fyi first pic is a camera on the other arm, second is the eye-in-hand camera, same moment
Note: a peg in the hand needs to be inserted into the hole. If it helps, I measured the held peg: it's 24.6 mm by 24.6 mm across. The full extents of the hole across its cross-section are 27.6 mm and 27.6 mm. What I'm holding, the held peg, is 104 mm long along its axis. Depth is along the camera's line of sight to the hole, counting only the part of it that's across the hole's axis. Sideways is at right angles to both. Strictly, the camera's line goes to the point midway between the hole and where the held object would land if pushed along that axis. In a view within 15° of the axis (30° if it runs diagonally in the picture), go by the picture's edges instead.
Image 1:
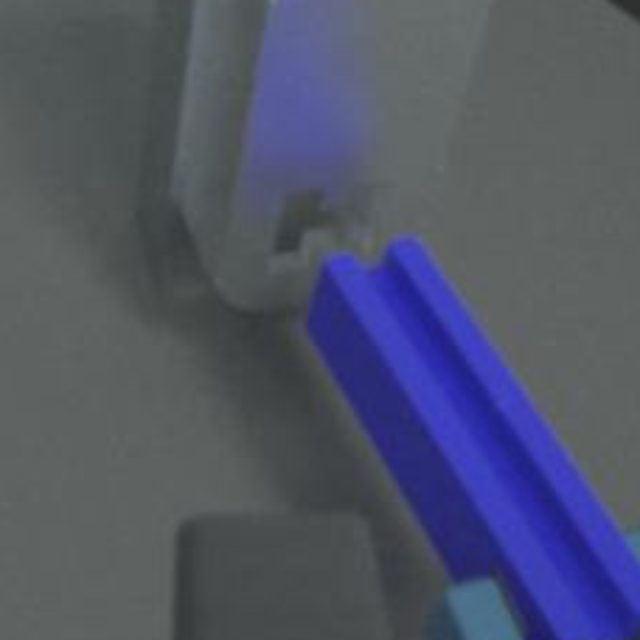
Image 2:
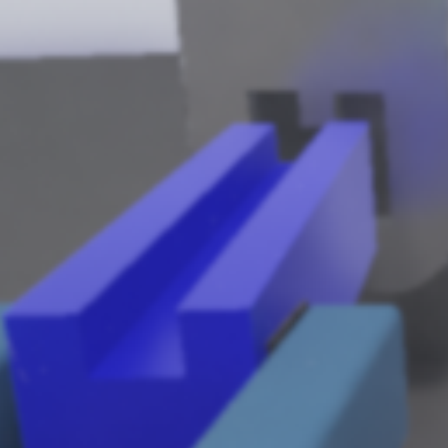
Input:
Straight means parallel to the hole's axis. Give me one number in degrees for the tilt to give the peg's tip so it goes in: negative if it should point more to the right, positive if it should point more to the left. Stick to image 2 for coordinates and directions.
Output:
-6.3°
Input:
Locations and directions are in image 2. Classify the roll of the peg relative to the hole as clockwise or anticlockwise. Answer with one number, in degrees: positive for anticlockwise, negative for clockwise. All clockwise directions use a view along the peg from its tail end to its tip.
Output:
0.0
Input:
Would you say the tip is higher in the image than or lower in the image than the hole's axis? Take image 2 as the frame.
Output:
Lower
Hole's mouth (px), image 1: [329, 227]
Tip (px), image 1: [358, 281]
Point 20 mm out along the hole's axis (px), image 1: [358, 286]
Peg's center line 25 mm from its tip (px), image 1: [408, 360]
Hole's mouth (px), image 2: [320, 158]
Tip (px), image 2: [306, 187]
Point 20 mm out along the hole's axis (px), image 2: [292, 180]
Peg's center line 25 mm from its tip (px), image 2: [281, 222]
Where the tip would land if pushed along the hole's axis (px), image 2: [329, 168]
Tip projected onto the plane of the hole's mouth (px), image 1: [333, 232]
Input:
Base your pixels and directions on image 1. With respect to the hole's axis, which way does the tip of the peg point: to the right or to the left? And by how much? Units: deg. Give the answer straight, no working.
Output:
5.4 degrees left
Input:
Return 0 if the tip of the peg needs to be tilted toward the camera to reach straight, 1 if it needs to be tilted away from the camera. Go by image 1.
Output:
1
